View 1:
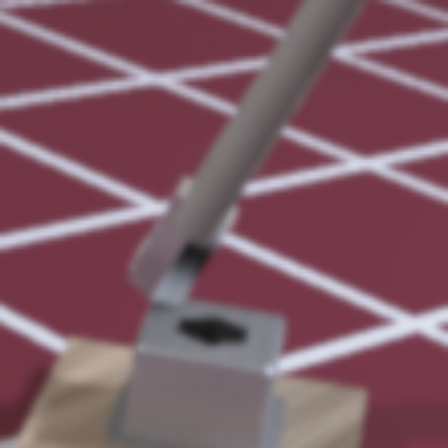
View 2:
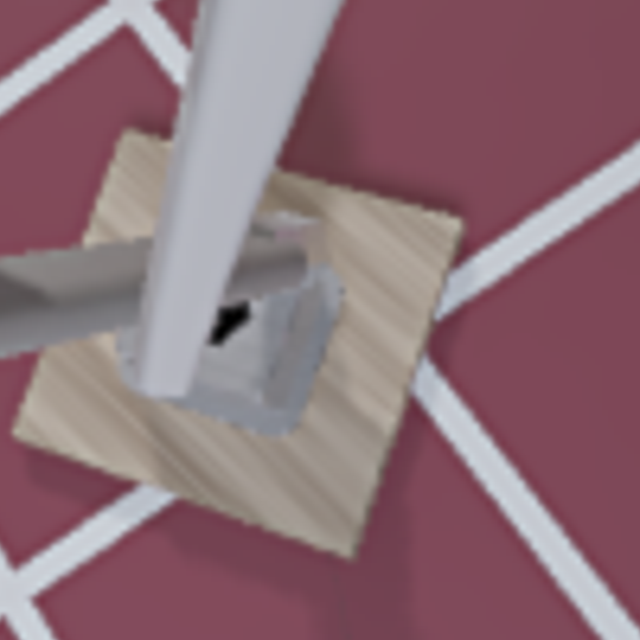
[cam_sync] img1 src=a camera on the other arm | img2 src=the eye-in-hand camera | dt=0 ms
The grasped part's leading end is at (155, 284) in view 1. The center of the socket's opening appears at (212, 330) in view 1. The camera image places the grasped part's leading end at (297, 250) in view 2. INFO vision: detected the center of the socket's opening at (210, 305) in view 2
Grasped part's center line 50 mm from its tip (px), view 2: (64, 294)
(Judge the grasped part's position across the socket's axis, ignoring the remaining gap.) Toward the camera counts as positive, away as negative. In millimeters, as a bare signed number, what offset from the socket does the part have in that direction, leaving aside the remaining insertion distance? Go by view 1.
-7.9
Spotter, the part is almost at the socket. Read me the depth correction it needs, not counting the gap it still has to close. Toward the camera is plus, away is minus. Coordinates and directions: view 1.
+7.9 mm
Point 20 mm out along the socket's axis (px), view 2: (172, 258)
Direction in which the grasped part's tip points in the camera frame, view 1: [-0.46, 0.66, 0.60]
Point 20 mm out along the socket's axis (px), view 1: (238, 167)
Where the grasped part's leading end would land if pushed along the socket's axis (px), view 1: (153, 297)
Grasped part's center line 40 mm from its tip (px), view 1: (326, 13)
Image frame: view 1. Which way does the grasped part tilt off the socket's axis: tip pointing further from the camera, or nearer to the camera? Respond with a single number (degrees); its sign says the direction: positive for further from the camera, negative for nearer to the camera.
+11
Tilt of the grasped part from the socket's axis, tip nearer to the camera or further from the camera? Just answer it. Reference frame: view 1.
Further
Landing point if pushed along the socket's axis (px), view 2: (299, 254)
